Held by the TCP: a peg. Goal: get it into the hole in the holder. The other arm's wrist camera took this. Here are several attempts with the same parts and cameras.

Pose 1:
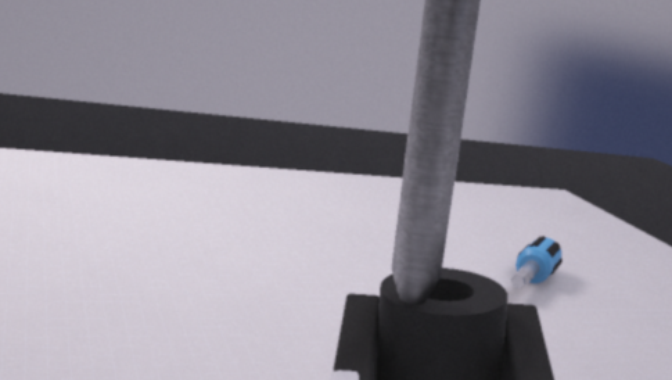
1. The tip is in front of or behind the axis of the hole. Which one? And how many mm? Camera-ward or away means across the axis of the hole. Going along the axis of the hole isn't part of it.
6.3 mm in front
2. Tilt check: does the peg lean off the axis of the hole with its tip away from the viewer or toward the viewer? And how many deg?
1° away
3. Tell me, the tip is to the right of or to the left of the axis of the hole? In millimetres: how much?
5.3 mm left
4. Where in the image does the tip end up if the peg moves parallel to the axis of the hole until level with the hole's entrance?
[412, 300]
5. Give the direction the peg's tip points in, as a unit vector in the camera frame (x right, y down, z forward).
[-0.11, 0.96, 0.25]

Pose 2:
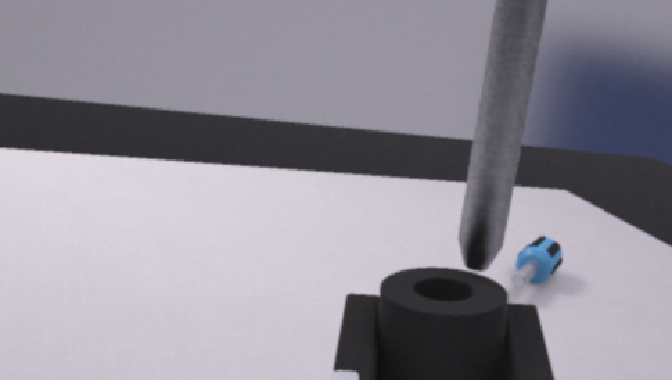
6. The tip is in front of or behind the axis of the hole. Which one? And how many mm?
11.5 mm behind
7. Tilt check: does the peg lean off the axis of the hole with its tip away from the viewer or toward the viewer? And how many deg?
6° away
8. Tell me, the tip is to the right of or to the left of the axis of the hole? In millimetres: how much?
5.7 mm right
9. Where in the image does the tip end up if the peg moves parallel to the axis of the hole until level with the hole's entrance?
[475, 270]
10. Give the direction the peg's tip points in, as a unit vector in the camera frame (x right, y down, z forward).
[-0.10, 0.94, 0.33]

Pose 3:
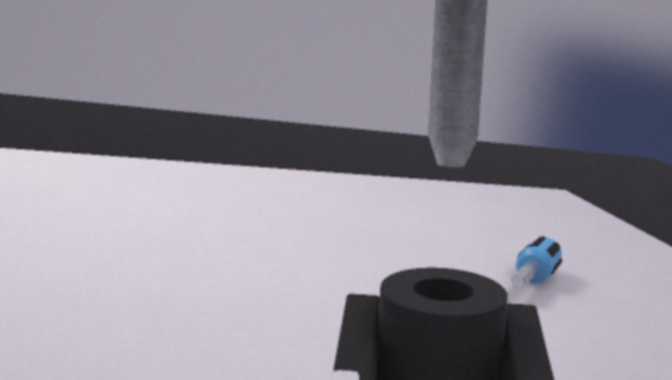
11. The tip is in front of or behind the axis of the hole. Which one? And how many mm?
0.0 mm
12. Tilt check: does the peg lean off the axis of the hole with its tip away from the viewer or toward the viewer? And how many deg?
0°
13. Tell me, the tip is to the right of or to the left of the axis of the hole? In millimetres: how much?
0.0 mm
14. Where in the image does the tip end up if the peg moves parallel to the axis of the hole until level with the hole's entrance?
[443, 289]
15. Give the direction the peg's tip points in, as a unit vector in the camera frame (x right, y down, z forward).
[-0.03, 0.97, 0.22]

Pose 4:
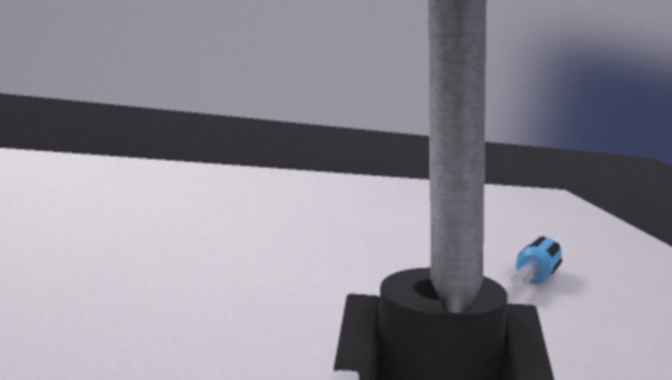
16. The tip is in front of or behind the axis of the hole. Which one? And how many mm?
10.7 mm in front
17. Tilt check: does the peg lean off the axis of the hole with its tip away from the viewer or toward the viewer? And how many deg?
4° away
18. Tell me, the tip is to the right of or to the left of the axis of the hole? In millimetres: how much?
2.5 mm right
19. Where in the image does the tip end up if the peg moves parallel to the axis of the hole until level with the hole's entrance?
[456, 314]
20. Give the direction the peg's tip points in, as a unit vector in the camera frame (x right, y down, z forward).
[0.03, 0.96, 0.28]

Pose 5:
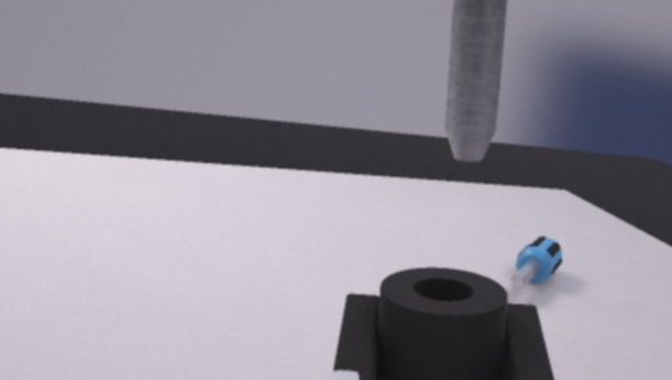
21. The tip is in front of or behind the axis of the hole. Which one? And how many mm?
1.7 mm in front
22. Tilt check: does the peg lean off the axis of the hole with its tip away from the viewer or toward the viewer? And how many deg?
4° away
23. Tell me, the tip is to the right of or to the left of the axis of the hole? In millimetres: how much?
2.8 mm right
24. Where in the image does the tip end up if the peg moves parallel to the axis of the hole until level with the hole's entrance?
[459, 294]
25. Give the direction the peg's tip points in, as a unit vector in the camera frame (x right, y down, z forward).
[-0.03, 0.96, 0.29]

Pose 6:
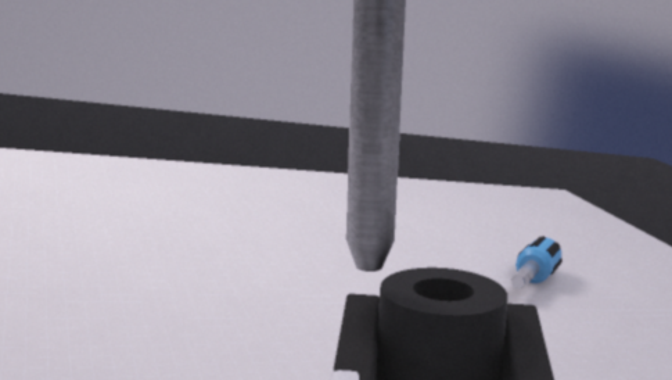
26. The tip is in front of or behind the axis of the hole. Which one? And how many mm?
1.8 mm in front
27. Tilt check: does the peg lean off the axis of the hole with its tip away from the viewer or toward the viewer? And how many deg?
0°
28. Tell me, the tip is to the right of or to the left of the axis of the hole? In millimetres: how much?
13.5 mm left
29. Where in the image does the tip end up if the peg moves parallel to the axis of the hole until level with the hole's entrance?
[368, 288]
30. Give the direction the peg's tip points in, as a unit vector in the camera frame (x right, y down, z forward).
[-0.03, 0.97, 0.22]

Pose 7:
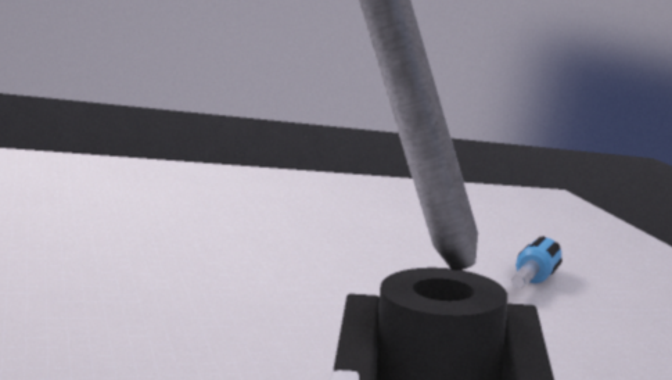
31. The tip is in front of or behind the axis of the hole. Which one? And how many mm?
3.5 mm behind
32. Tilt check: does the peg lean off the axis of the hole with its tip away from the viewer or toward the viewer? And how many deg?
1° toward
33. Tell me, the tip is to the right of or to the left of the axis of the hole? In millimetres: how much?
3.3 mm right
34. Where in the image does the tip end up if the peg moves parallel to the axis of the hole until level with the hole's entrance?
[462, 283]
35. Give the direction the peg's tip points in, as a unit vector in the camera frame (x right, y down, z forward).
[0.29, 0.94, 0.15]

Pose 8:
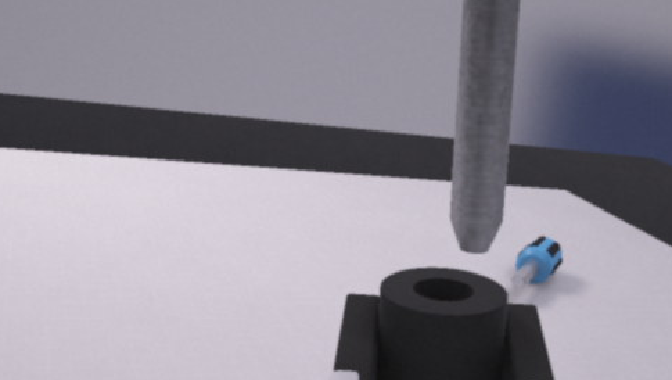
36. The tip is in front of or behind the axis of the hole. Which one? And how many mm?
9.0 mm in front
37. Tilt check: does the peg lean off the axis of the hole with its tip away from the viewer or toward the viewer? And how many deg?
0°
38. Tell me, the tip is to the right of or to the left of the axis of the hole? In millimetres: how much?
4.8 mm right
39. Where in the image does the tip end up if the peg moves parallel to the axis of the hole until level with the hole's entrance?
[469, 311]
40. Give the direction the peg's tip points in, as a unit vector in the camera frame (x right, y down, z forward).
[-0.03, 0.97, 0.22]
